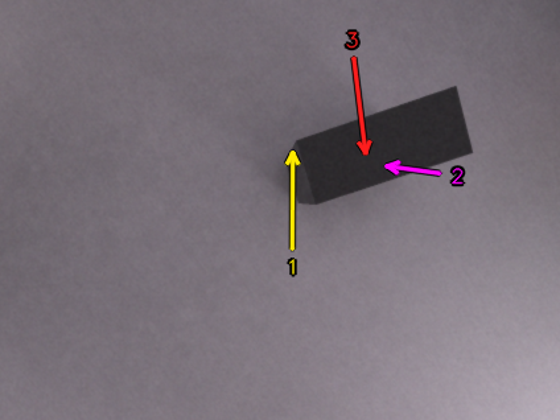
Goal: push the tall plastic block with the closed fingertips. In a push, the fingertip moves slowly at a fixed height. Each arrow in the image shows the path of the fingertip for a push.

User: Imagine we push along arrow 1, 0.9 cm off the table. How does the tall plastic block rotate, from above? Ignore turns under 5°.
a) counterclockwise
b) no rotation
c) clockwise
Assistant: c
